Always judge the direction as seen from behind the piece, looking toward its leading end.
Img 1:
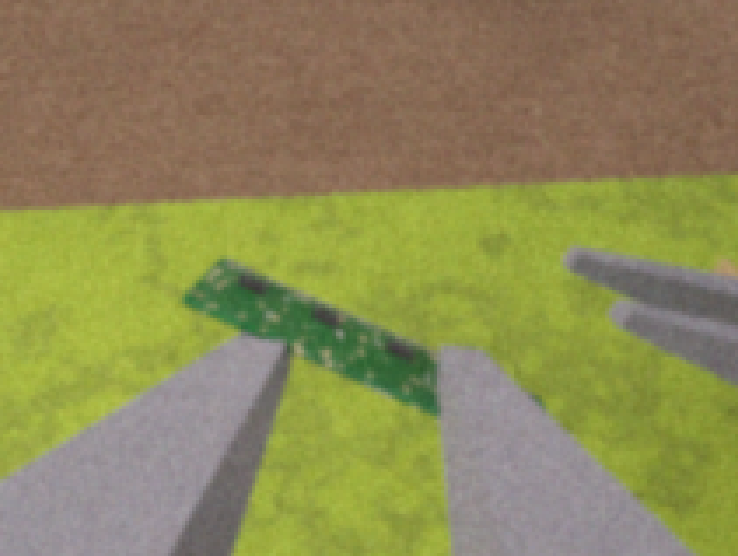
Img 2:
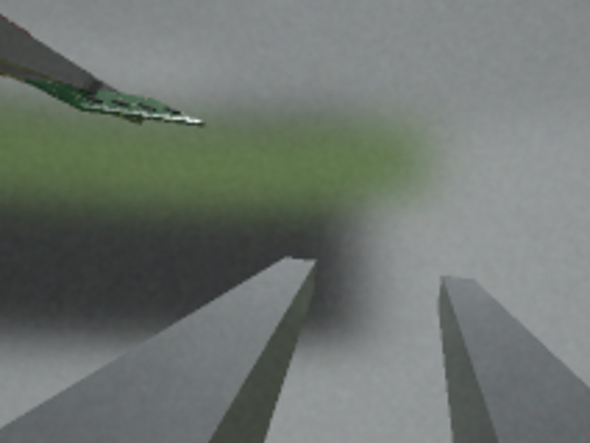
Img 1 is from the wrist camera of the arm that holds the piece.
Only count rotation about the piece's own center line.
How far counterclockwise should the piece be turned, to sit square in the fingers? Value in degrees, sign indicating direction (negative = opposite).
18
